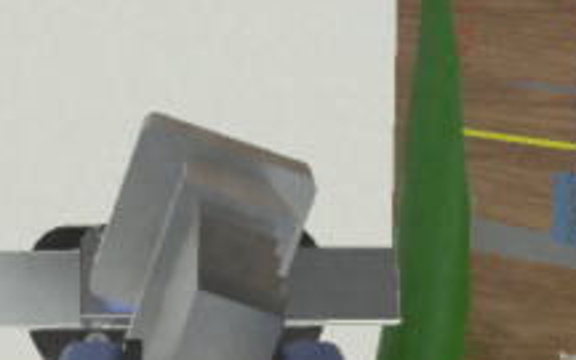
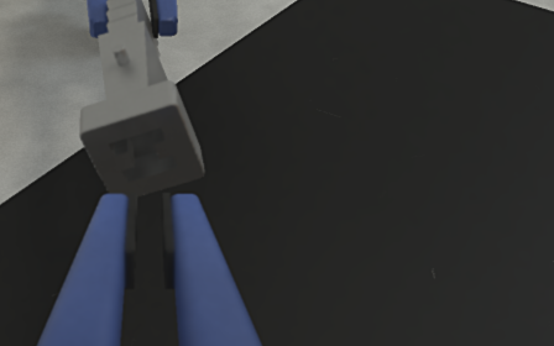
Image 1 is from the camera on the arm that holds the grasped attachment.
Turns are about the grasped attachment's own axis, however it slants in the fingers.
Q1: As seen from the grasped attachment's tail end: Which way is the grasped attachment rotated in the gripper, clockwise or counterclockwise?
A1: clockwise

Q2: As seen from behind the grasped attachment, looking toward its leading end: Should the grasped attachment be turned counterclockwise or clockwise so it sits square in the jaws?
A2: counterclockwise
